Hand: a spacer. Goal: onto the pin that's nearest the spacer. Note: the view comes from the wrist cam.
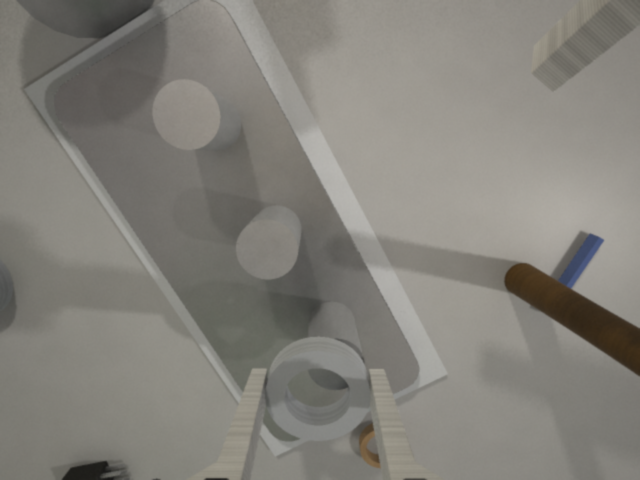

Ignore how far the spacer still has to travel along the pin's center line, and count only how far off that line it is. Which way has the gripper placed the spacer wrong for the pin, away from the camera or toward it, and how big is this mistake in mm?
Away from the camera, 4.3 mm.
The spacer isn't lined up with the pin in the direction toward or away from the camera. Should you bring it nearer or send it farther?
Nearer
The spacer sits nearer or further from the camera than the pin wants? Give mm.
Further, 4.3 mm.
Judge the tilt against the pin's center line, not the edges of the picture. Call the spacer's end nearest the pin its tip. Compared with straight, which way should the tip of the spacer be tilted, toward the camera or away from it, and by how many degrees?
Away from the camera, 2°
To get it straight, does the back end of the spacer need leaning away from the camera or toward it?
Toward the camera
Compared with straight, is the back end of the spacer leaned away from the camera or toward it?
Away from the camera
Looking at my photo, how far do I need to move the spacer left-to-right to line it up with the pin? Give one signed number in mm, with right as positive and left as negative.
+7.3 mm
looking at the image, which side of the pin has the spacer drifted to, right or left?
left
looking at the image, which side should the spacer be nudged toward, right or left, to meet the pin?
right
